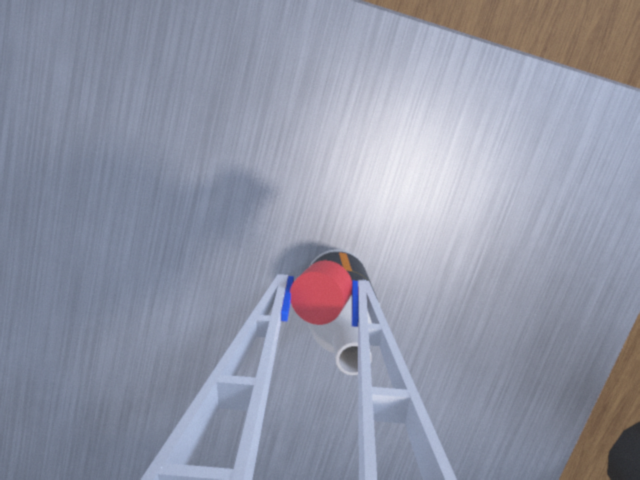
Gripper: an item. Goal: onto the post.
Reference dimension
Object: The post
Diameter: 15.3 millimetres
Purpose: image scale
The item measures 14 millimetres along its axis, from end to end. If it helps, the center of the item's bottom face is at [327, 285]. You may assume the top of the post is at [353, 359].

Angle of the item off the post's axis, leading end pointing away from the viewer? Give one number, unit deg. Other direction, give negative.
5
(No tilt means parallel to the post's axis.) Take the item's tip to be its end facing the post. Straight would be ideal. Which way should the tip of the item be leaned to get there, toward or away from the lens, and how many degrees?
Toward the lens, 5°
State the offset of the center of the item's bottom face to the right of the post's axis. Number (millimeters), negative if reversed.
-4.7
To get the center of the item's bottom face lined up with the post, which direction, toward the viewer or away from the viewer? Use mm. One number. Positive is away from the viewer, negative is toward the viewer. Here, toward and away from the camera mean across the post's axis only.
41.8
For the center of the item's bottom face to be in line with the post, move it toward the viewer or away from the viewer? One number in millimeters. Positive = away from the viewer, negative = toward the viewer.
41.8
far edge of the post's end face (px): [356, 375]
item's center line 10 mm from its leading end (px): [319, 294]
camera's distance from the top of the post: 20.8 cm
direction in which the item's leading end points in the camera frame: [0.28, -0.23, 0.93]
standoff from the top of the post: 18.3 mm
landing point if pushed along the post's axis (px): [324, 269]
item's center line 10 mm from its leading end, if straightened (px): [329, 295]
